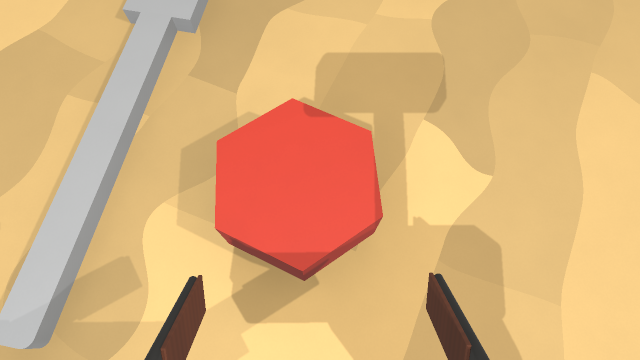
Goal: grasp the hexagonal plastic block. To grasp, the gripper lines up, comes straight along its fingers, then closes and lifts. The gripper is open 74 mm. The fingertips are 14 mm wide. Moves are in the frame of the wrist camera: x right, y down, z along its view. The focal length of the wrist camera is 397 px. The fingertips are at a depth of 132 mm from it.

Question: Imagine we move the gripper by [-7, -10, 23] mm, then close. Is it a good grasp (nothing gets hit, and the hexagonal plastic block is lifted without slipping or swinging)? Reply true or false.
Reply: false
